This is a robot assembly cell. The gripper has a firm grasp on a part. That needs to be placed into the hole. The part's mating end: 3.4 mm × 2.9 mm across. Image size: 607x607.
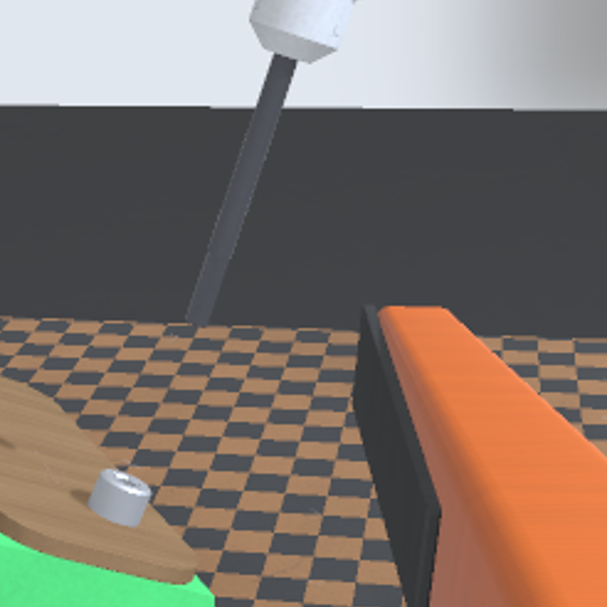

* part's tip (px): [195, 324]
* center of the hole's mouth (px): [127, 480]
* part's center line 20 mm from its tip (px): [242, 184]
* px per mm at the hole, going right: 7.3
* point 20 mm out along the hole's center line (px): [182, 346]
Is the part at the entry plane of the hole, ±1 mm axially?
no
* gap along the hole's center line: 23 mm
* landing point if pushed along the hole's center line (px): [130, 481]
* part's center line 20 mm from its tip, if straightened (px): [252, 187]
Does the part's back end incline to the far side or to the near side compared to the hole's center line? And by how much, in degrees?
2° to the near side
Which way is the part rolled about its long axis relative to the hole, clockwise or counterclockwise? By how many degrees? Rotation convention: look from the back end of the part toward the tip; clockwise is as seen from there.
Can't tell exactly from this view: probably between 13° clockwise and 33° counterclockwise. A closer look or another angle would help.
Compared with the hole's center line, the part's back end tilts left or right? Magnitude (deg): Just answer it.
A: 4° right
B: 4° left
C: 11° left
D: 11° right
B
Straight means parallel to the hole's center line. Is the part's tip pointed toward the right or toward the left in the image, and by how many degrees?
Toward the right, 4°
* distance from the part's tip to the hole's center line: 0 mm
